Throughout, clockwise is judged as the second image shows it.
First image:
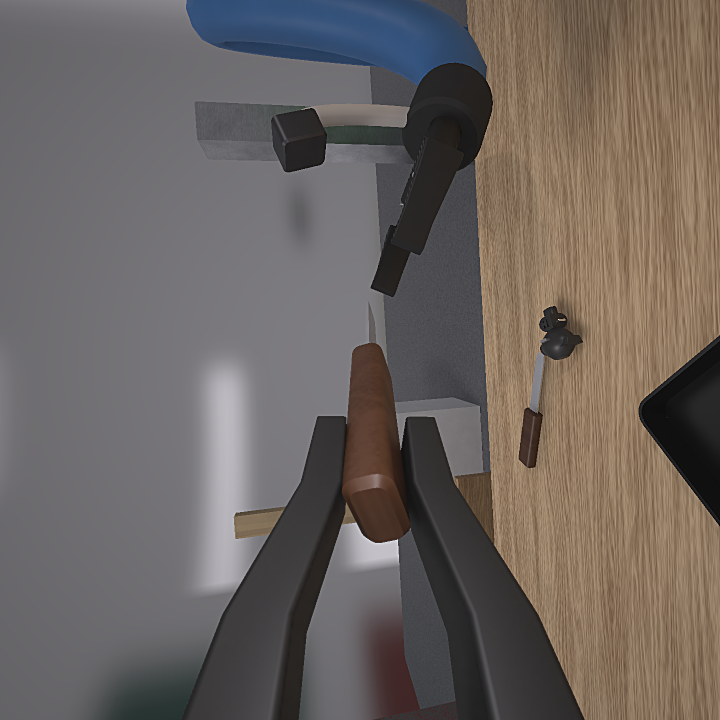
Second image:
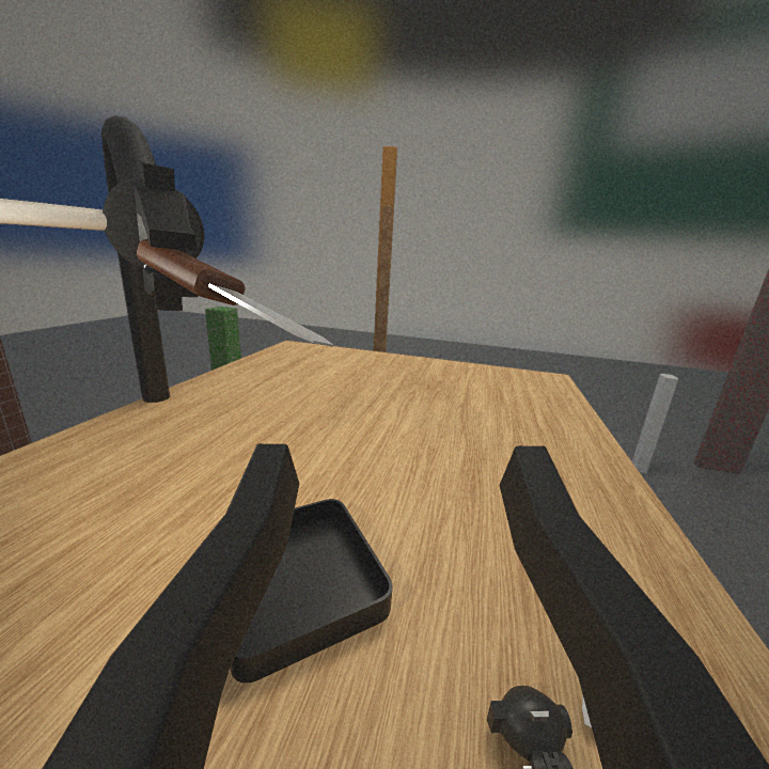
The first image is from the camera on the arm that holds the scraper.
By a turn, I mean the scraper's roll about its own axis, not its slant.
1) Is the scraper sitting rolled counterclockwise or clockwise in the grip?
Clockwise

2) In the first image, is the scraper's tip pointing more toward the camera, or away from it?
Away

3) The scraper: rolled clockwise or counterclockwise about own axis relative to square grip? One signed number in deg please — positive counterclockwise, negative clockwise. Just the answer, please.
-18.1
